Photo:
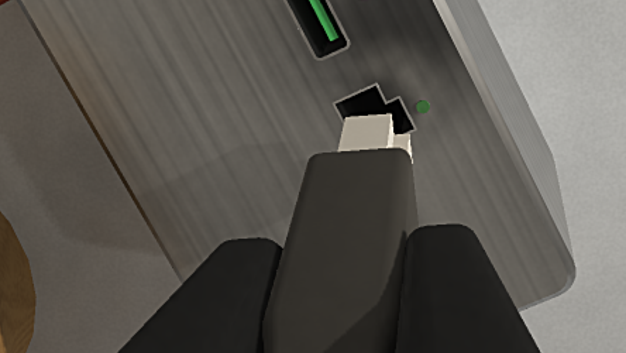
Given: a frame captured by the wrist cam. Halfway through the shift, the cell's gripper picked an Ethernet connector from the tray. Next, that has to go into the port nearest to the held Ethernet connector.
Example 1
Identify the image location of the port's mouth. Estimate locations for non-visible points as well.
x=373, y=128

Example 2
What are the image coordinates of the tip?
x=373, y=151

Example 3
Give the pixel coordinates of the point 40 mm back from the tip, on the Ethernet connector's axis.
x=346, y=319

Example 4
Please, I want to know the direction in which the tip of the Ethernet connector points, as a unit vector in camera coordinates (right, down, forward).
[0.03, -0.31, 0.95]

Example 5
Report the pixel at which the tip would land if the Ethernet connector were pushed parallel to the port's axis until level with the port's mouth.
x=378, y=129

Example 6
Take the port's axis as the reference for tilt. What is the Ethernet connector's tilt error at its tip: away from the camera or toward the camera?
The tip is off by 4° toward the camera.

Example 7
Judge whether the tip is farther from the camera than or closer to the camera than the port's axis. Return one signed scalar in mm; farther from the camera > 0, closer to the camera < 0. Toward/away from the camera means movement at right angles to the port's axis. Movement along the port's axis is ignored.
0.0

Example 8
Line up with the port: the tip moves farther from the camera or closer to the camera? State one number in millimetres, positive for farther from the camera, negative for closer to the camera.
0.0

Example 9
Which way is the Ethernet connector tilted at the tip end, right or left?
Left

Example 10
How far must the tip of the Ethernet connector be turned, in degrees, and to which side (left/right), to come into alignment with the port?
2 degrees, right

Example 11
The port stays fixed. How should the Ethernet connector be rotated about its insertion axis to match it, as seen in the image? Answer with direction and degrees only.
counterclockwise 21 degrees
